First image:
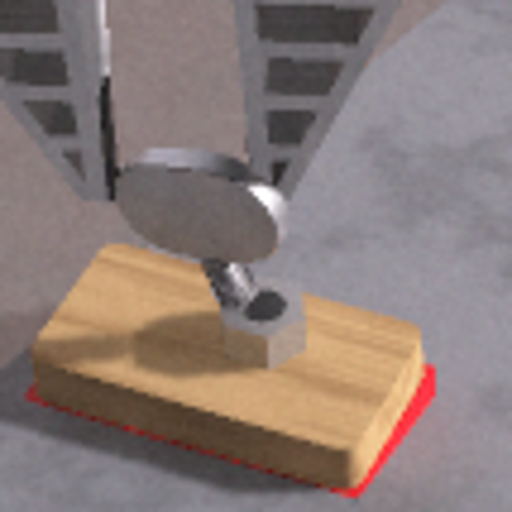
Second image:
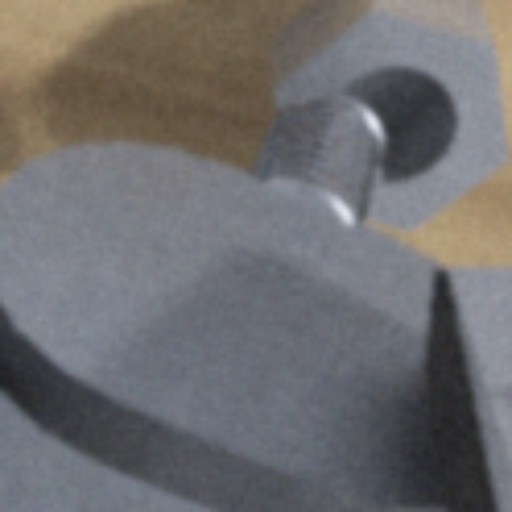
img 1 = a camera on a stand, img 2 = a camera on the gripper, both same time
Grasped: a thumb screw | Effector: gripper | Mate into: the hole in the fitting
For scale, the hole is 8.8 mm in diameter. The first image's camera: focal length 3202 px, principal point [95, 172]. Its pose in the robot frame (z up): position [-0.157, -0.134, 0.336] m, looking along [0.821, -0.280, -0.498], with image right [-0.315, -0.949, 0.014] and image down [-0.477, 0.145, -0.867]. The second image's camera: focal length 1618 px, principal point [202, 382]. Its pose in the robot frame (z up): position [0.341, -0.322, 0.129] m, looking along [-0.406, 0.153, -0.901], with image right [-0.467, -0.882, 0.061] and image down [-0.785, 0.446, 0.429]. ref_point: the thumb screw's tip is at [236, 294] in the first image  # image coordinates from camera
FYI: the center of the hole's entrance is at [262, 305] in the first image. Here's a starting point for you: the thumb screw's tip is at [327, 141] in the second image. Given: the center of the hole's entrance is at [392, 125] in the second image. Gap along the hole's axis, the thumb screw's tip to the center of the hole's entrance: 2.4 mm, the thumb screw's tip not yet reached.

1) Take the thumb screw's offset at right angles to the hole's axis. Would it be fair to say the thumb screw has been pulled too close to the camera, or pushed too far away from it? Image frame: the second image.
pulled
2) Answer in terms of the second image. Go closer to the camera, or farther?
Farther.
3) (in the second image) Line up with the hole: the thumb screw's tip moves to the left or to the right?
right
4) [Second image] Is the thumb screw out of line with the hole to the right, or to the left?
left
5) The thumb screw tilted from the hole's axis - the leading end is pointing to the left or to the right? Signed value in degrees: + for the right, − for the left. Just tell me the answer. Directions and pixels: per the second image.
+14
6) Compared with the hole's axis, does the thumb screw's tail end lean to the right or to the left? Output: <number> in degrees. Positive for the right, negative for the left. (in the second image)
-14
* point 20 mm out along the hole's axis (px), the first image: [257, 223]
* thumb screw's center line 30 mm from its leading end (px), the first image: [187, 176]
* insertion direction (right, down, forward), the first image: [0.08, 0.76, 0.64]
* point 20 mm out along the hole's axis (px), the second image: [425, 287]
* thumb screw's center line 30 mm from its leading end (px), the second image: [225, 424]
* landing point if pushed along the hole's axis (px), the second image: [325, 124]
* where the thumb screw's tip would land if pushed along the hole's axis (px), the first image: [237, 303]
